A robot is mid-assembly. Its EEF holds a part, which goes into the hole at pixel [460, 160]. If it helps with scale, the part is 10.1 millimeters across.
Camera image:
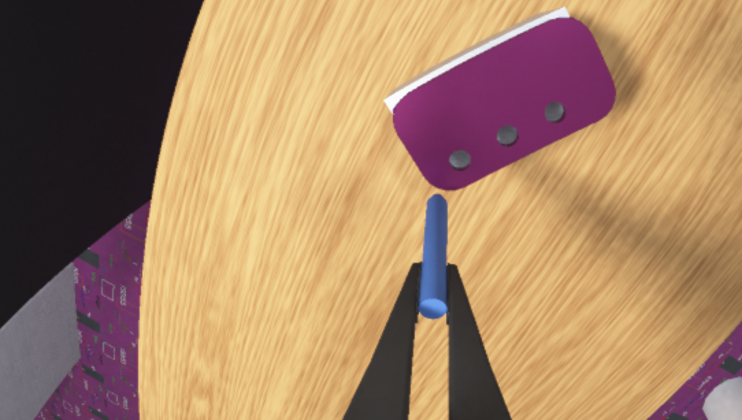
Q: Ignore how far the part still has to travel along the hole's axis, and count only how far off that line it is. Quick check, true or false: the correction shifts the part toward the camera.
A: True

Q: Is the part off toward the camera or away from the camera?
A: away from the camera

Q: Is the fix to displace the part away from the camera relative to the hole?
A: No

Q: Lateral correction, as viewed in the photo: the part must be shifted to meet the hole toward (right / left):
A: Right

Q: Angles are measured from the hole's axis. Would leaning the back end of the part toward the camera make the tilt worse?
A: No

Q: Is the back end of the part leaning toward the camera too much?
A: No

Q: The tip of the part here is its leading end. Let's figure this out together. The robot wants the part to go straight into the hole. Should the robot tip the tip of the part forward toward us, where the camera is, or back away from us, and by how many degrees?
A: Back away from us, 9 degrees.
